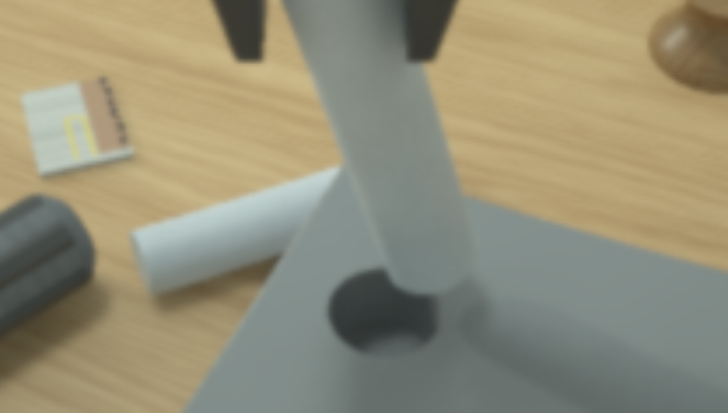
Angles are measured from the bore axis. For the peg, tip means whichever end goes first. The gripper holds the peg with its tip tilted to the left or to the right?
The tip is tilted to the right.

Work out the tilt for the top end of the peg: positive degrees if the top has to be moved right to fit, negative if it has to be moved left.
+17°

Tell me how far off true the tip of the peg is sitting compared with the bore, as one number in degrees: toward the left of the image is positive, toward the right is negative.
-17°

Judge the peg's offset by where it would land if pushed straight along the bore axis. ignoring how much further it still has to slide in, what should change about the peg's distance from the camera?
make it closer

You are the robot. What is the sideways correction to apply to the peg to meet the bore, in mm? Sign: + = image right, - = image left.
-6.6 mm

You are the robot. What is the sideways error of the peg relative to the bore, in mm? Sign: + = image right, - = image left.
+6.6 mm

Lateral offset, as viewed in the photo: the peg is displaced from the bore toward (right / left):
Right
